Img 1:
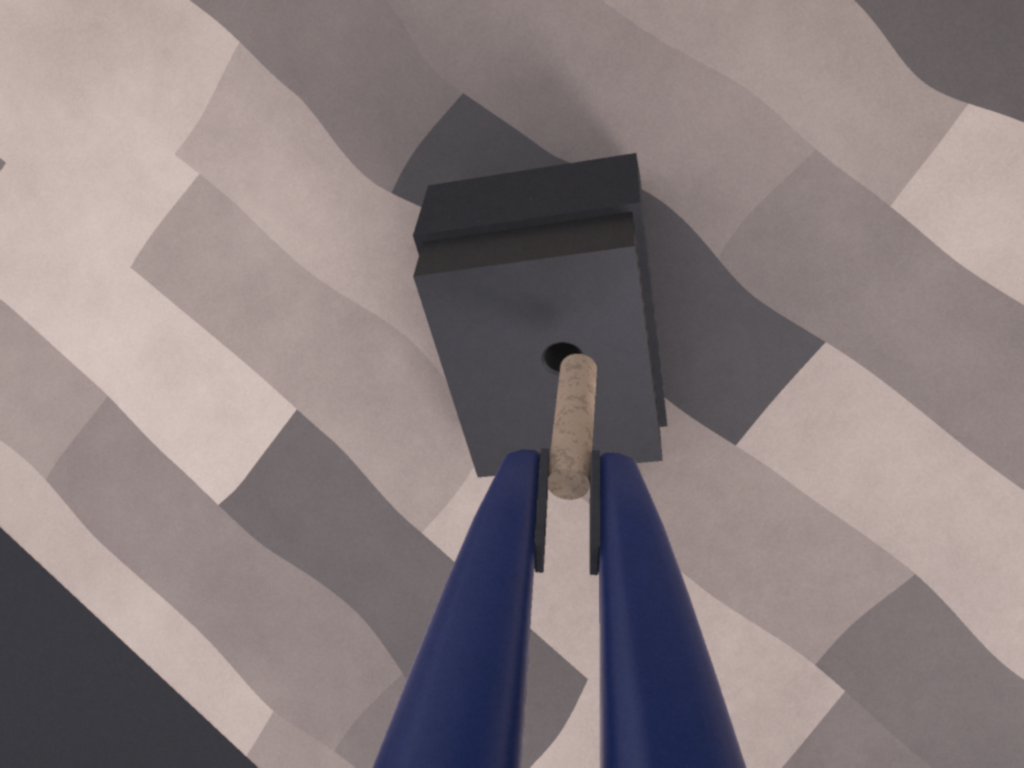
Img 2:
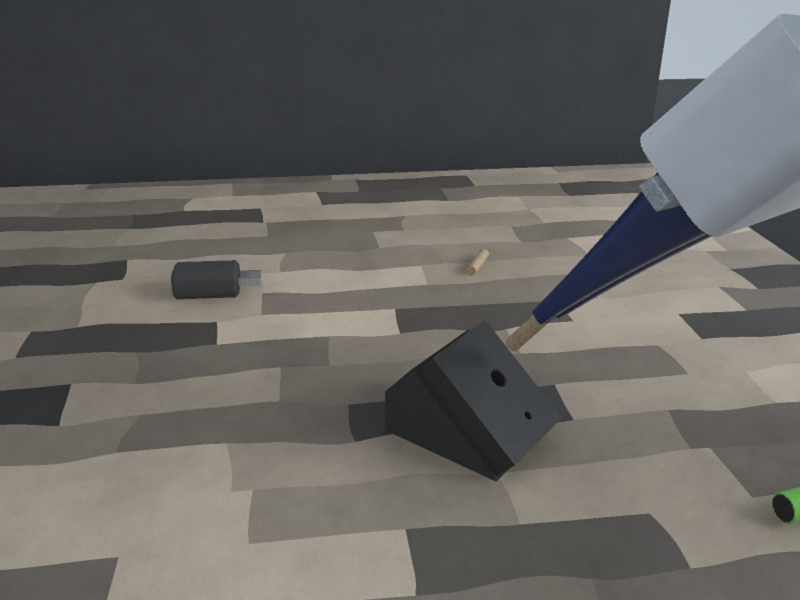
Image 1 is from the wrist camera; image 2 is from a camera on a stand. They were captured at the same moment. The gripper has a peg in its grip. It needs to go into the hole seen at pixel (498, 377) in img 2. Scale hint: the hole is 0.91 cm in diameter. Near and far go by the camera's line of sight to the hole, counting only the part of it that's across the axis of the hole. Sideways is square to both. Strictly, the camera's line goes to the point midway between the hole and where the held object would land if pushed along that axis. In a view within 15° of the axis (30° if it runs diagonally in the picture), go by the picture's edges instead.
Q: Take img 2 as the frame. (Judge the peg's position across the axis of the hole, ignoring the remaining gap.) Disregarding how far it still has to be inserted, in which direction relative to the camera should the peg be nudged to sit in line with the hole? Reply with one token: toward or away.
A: toward

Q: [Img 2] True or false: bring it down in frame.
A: True

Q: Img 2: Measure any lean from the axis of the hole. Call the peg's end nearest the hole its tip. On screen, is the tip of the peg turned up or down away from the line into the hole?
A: down

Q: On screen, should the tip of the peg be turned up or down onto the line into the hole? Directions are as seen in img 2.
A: up

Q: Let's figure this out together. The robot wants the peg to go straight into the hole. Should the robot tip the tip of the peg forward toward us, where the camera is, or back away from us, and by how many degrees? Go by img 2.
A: Forward toward us, 2 degrees.

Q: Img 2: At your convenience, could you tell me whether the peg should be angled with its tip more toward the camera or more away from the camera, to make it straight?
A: Toward
